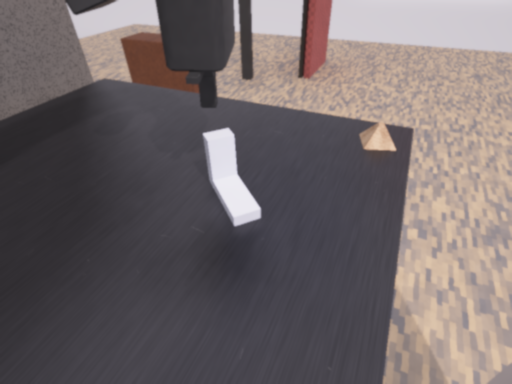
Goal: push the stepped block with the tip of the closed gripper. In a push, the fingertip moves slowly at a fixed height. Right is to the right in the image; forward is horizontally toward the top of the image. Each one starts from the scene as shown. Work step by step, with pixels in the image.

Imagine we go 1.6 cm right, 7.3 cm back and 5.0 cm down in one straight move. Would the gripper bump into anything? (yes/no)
Path of the gripper's tip: [209, 106] to [222, 183]
Height above the table: 8.2 cm to 3.2 cm
After 3.6 cm, a finger hits the stepped block at [221, 136].
Answer: yes

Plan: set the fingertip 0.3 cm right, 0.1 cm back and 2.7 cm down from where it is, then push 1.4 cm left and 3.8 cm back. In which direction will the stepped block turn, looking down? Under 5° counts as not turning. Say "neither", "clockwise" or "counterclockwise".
Center of mass: [227, 175]
Path: [214, 128] to [198, 145]
Looking along the push, its line passes 2.9 cm right of the center of mass.
Pushing on the right turns it counterclockwise.
Answer: counterclockwise

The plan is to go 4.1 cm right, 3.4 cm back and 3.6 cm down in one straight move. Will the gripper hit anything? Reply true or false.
Path of the gripper's tip: [209, 106] to [247, 150]
Height above the table: 8.2 cm to 4.6 cm
After 3.5 cm, a finger hits the stepped block at [231, 132].
Answer: true
